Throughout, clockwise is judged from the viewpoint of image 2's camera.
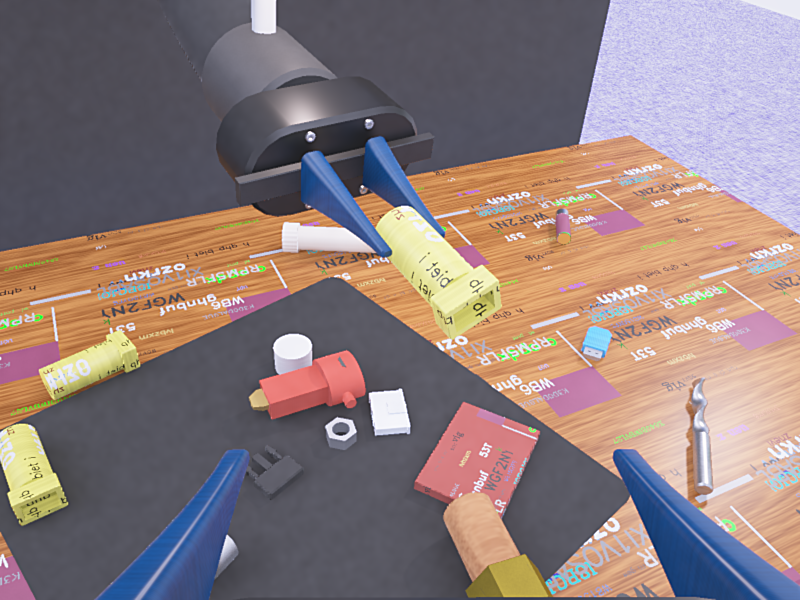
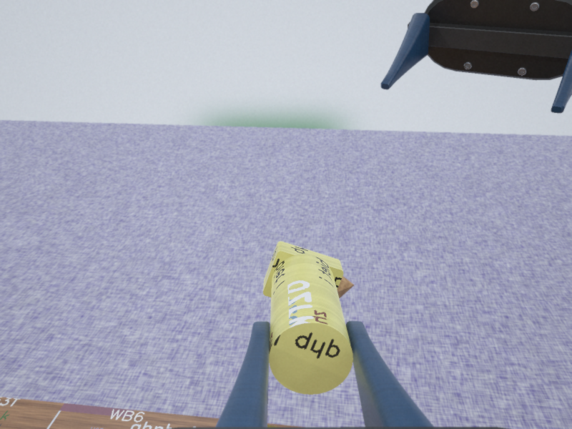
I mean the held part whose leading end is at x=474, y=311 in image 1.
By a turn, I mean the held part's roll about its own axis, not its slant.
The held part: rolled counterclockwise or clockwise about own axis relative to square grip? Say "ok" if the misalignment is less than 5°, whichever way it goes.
clockwise
